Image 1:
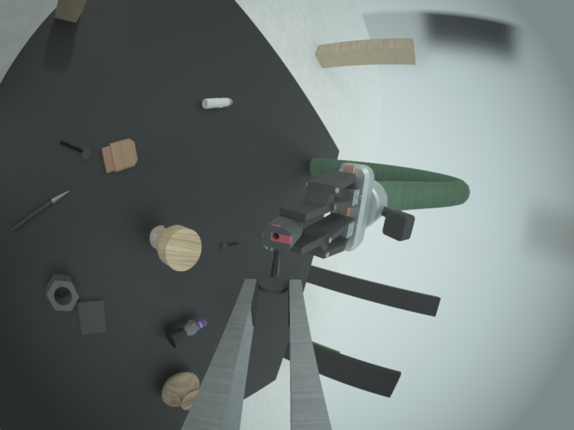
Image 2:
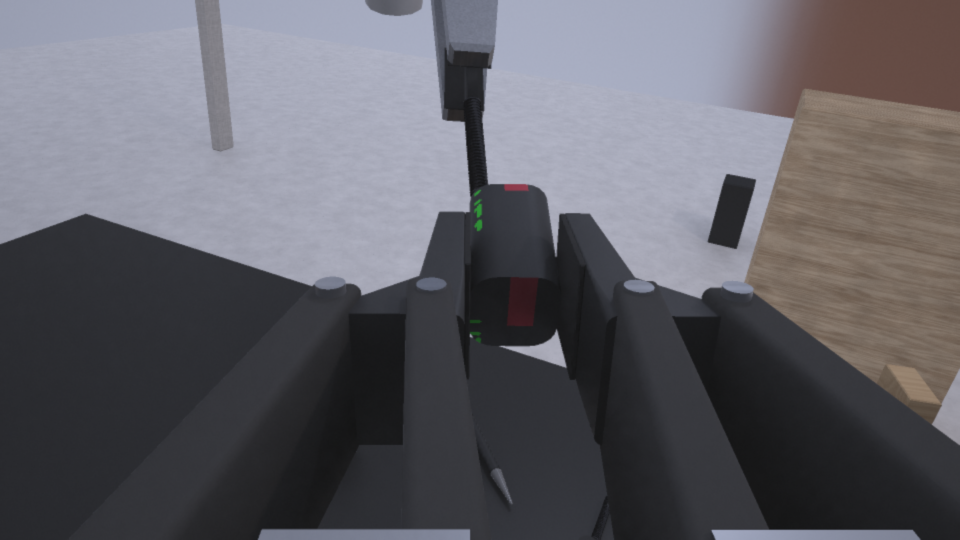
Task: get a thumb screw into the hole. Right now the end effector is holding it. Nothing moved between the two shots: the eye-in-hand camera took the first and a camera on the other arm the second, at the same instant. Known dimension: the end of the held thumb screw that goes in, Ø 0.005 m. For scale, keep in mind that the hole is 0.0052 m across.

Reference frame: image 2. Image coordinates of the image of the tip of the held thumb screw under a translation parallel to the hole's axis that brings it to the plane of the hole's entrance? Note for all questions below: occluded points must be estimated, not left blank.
(479, 205)
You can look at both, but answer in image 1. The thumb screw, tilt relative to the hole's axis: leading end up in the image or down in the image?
up
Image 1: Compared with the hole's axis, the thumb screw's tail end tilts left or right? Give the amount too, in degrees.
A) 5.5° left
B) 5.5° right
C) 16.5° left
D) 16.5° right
D
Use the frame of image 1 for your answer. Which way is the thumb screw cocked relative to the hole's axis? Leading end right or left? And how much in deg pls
left, 16.5°
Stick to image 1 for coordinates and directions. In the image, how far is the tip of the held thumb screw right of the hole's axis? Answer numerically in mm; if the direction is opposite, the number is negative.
3.1
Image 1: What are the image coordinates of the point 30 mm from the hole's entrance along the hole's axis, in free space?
(256, 253)
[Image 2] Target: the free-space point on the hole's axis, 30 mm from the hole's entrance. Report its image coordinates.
(510, 154)
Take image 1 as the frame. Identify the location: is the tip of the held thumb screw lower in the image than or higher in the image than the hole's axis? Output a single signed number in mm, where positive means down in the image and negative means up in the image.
9.4
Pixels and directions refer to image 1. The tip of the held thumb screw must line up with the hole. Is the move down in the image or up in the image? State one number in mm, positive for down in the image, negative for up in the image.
-9.4
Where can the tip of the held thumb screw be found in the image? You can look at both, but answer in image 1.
(277, 252)
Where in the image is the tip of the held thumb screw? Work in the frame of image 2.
(479, 195)
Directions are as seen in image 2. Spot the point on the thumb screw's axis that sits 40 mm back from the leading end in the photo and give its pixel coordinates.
(470, 82)
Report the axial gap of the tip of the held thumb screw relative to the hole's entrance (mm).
4.3 mm
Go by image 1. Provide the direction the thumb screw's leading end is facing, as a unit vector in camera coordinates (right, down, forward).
[0.03, -0.33, 0.94]
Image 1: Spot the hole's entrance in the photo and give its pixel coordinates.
(275, 236)
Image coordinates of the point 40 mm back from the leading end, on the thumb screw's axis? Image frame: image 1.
(272, 288)
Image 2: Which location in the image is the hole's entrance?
(515, 218)
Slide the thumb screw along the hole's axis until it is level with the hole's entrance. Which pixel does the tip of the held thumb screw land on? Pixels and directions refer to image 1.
(279, 249)
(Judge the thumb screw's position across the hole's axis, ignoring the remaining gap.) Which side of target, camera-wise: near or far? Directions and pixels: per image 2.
Near.
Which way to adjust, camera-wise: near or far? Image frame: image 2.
Far.
